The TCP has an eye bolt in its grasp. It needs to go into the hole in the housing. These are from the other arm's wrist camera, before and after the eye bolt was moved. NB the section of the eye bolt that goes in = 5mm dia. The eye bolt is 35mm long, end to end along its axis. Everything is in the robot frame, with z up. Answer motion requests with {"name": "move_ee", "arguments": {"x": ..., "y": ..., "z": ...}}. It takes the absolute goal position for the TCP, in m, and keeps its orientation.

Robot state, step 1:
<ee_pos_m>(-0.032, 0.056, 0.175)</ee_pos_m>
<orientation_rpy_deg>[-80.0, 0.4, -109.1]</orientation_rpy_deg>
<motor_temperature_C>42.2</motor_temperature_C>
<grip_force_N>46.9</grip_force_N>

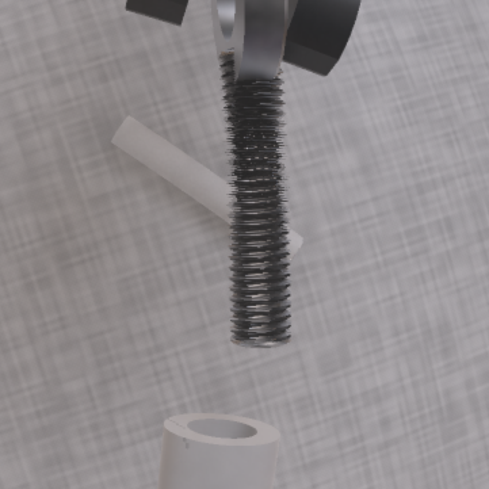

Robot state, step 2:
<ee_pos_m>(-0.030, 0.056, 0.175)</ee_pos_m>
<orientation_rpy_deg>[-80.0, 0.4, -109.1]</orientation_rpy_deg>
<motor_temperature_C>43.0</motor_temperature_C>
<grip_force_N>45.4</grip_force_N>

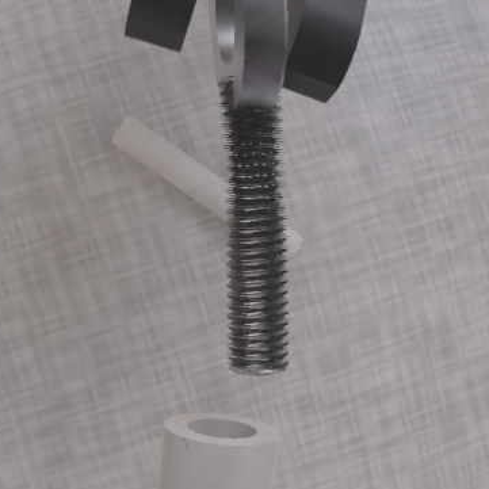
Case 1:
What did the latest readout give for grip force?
45.4 N
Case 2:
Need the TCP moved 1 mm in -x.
{"name": "move_ee", "arguments": {"x": -0.031, "y": 0.056, "z": 0.175}}
